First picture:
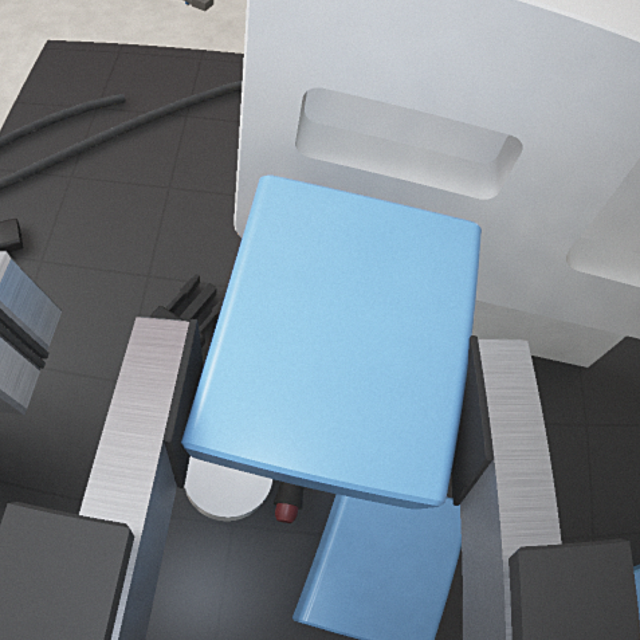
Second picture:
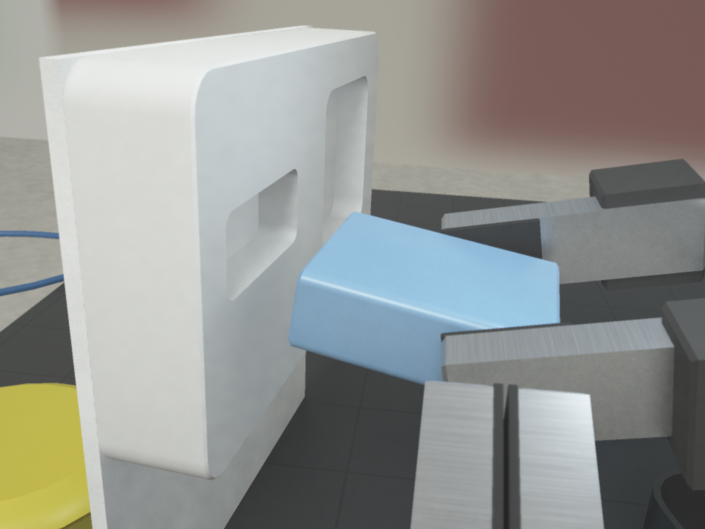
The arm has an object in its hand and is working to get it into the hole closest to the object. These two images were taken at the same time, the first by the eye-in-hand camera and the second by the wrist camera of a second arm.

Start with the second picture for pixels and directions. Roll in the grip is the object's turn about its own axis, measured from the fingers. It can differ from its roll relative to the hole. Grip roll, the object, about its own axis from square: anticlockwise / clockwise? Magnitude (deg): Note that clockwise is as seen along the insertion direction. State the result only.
4 deg clockwise
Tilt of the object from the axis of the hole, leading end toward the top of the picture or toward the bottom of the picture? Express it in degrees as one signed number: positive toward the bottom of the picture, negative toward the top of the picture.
-7
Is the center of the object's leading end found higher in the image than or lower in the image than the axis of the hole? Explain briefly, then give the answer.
Leading end at [322, 271], hole at [266, 229]
Gap along the axis ≈ 18.8 mm
Pushed straight in, it lands at [258, 262]
Its miss has a component of 34.6 px toward the bottom of the picture
Scale that way ≈ 3.56 px/mm
Offset = 34.6 / 3.56 = 9.7 mm
Answer: lower
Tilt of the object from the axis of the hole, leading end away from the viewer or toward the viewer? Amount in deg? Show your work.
If it were straight, the object would be seen about 75° from end-on
It's seen about 78° from end-on
Its back end leans 78 - 75 = 3° away from the viewer, so its leading end points toward the viewer
Answer: 3 deg toward
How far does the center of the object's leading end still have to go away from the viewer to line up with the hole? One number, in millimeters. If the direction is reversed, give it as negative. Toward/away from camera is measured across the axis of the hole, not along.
3.2
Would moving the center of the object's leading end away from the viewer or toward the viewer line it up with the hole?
away
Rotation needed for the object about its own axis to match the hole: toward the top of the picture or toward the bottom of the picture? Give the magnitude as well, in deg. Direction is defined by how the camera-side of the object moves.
1 deg up
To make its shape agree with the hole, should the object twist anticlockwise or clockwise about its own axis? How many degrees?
1 deg clockwise
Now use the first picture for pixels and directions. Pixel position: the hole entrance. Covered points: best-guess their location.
[407, 146]
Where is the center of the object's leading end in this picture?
[366, 218]
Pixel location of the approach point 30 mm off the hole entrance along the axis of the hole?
[396, 244]
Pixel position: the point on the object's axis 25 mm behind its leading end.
[347, 317]
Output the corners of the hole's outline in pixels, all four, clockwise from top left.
[304, 84], [528, 140], [493, 202], [293, 153]
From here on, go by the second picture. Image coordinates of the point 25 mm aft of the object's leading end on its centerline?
[411, 296]
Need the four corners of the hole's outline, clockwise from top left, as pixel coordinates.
[225, 215], [298, 166], [297, 239], [227, 306]
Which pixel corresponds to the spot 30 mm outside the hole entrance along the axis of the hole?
[369, 242]
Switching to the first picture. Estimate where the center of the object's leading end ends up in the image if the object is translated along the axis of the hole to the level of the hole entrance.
[375, 161]
